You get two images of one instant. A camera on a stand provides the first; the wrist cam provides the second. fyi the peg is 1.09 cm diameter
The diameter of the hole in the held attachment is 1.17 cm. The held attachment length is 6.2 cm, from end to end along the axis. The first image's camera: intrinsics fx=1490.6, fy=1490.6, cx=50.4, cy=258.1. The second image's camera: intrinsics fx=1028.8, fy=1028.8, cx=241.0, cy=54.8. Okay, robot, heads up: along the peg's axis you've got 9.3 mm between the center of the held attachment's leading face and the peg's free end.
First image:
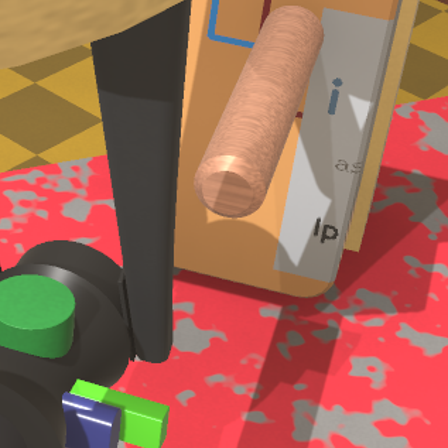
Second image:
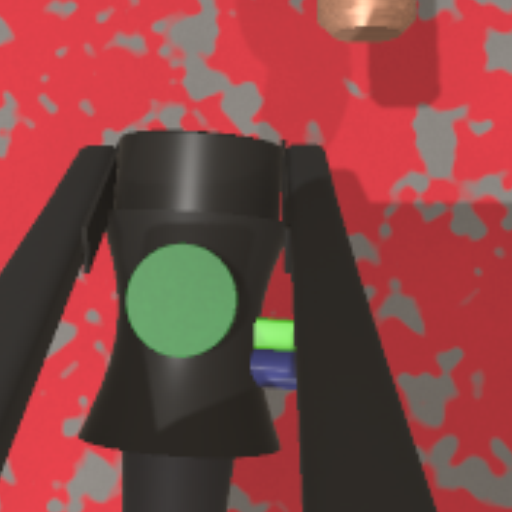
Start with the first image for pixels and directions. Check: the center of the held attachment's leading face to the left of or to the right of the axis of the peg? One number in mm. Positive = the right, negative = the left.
-14
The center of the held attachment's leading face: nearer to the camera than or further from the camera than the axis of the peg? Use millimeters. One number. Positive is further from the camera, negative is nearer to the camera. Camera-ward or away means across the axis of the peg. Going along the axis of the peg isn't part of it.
22
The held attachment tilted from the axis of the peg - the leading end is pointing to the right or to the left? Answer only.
right
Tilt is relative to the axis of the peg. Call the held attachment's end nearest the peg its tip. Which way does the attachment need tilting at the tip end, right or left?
Left
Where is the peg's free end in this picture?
(227, 192)
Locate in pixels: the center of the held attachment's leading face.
(76, 296)
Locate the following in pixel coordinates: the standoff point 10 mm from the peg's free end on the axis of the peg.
(212, 229)
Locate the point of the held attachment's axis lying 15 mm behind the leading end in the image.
(39, 354)
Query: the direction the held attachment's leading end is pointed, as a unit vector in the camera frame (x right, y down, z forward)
[0.37, -0.54, 0.75]
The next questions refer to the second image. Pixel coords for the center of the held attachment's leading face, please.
(202, 143)
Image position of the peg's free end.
(367, 34)
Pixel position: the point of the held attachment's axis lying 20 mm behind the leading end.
(189, 305)
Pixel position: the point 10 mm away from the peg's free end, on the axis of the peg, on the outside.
(369, 123)
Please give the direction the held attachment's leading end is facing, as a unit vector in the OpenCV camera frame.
[0.07, -0.97, 0.23]
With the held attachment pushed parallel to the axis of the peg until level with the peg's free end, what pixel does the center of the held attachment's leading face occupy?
(202, 70)
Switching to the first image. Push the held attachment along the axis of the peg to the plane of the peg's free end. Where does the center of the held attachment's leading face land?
(93, 262)
